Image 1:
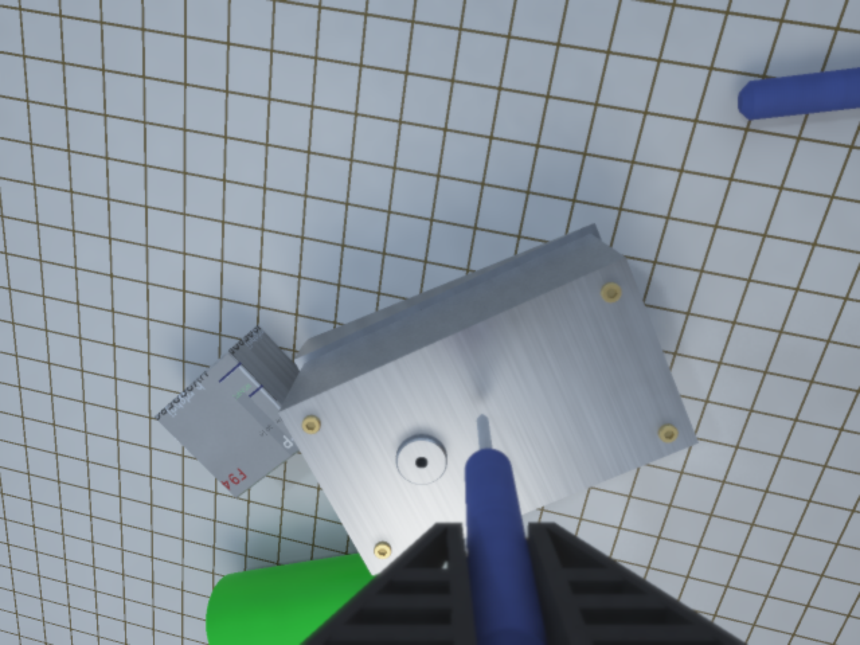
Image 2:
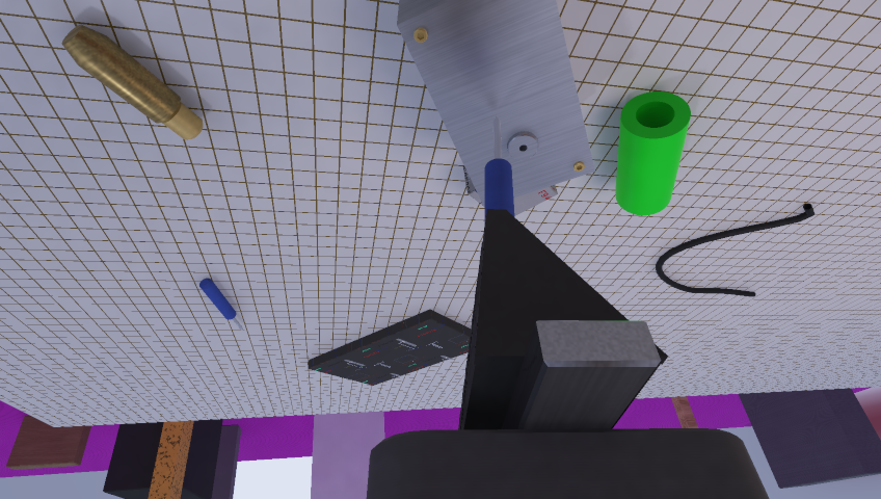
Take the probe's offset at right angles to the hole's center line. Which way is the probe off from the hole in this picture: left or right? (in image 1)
right

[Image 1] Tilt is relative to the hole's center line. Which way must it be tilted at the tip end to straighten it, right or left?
left

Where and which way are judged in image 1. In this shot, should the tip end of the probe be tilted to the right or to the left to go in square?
It should be tilted to the left.

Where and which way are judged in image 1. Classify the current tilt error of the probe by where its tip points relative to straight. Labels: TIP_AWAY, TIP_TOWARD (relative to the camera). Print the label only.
TIP_AWAY

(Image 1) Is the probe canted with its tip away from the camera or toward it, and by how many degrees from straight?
Tip away from the camera, 4.8°

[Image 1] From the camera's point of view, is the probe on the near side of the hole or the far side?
The near side.

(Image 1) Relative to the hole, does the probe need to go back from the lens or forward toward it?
Back from the lens, 10.7 mm.
